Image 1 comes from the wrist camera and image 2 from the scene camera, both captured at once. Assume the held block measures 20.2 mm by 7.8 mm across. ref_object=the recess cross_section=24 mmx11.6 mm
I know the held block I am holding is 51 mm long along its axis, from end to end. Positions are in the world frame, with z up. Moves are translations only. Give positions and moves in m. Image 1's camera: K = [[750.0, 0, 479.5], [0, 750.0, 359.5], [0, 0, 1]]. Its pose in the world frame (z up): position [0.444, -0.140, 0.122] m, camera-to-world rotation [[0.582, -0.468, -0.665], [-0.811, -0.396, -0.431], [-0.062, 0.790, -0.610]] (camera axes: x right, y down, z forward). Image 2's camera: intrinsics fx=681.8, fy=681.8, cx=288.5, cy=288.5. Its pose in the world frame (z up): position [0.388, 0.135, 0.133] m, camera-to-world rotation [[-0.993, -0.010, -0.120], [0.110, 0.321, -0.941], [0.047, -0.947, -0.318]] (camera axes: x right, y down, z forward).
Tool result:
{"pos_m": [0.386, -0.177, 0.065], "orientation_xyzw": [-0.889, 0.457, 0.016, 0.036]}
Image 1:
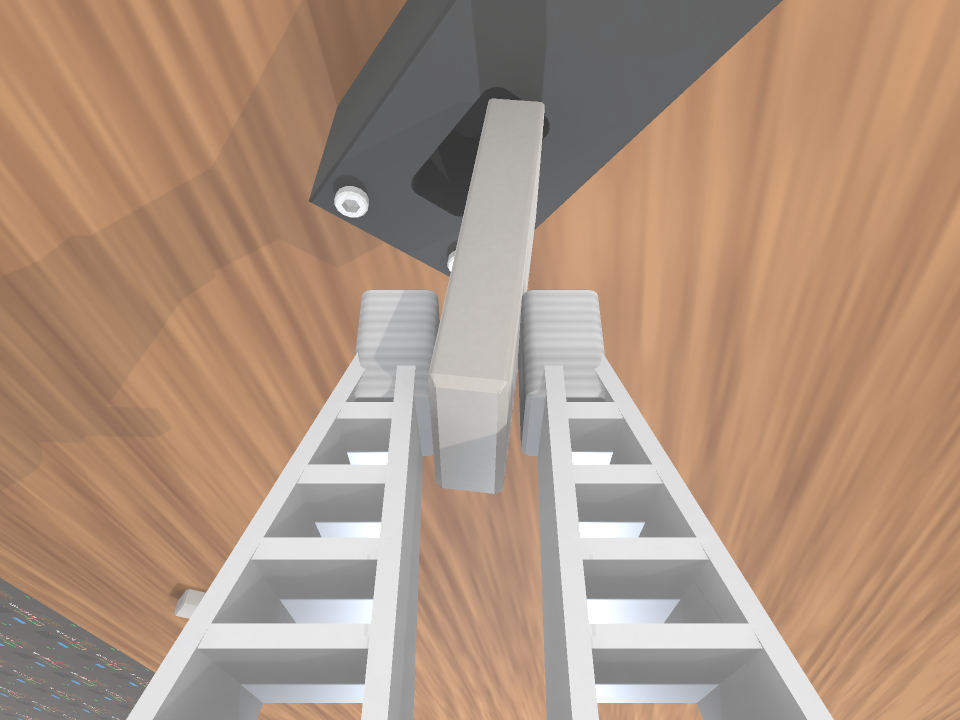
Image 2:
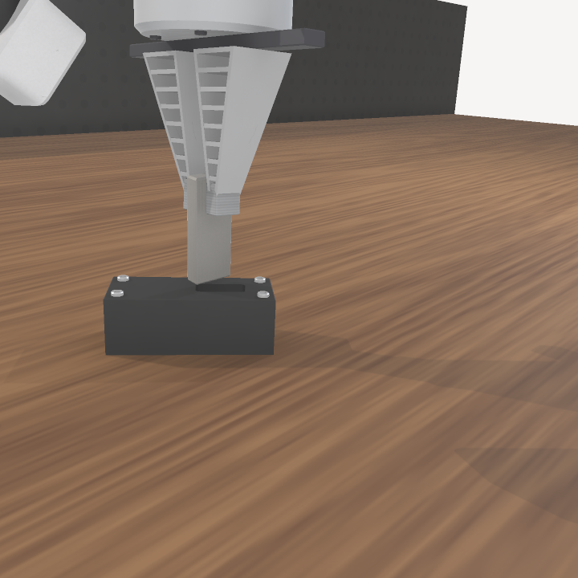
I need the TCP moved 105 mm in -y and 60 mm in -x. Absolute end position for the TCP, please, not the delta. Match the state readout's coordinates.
[0.326, -0.282, 0.065]
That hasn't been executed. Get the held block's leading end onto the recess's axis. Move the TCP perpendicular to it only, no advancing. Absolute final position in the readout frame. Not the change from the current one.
[0.381, -0.174, 0.065]
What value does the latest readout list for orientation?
[-0.889, 0.457, 0.016, 0.036]
